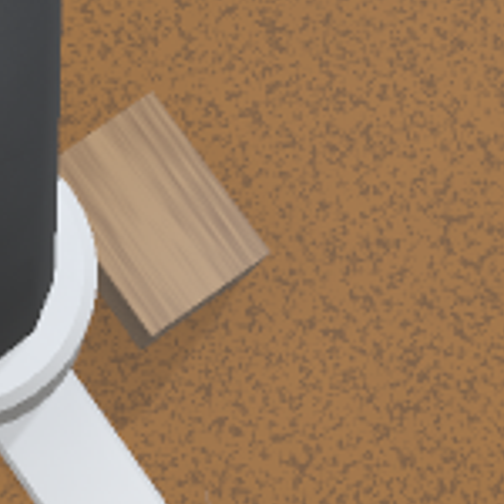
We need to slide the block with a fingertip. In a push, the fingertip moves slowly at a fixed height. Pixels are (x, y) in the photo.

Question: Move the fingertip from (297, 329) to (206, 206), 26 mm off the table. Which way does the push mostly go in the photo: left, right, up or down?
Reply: up

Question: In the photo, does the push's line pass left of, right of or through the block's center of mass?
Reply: Right of it

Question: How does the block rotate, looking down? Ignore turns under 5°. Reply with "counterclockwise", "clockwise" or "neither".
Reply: counterclockwise
